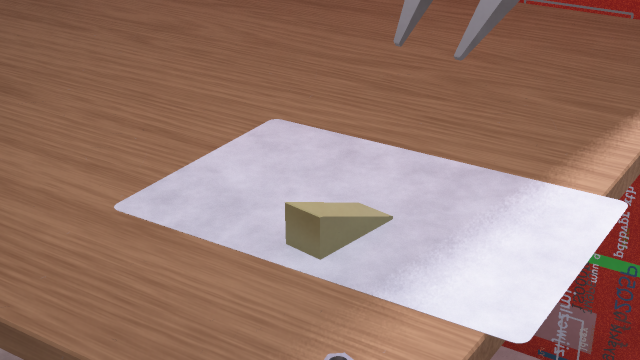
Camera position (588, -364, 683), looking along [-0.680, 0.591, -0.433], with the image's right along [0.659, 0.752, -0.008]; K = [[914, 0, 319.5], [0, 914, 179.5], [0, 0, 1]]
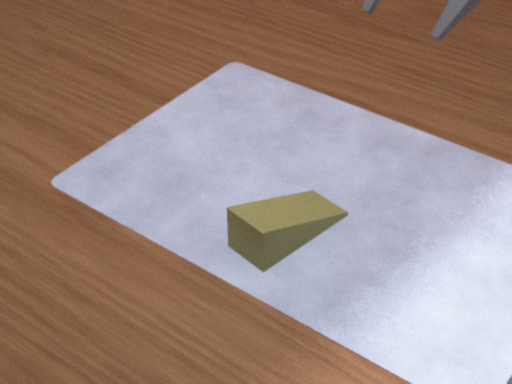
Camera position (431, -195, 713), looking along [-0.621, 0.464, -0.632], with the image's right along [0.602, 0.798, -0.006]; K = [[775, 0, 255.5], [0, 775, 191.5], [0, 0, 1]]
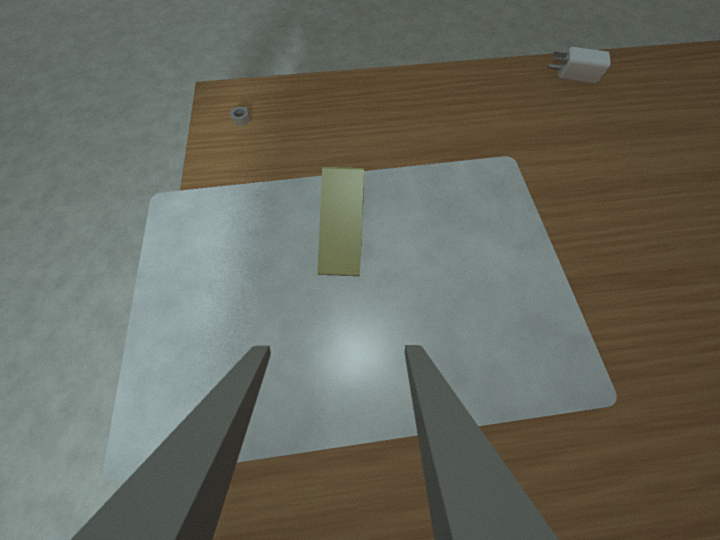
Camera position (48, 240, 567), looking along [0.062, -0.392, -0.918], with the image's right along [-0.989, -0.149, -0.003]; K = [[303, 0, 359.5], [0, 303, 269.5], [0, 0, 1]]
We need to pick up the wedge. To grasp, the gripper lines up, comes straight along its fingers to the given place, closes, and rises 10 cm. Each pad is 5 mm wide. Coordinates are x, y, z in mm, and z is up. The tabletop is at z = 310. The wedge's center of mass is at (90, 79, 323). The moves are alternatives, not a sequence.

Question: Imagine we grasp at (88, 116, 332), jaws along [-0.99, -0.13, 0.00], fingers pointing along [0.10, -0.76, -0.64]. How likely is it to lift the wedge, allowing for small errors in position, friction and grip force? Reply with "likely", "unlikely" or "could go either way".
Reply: unlikely

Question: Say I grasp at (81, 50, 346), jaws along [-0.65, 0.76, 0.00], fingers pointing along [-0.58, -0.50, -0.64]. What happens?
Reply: It slips out of the fingers as they lift.

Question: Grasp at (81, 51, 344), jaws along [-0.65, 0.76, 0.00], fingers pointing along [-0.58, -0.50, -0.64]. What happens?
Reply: It slips out of the fingers as they lift.

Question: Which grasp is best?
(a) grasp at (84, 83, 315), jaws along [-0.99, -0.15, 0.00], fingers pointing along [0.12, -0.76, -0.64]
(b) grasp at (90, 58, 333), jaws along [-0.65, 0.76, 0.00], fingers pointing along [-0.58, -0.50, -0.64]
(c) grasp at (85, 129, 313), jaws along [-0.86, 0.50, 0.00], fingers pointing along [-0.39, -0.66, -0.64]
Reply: (a)

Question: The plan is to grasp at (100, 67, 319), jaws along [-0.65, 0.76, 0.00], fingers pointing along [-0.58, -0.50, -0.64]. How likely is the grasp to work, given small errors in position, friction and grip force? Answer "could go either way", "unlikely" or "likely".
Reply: unlikely
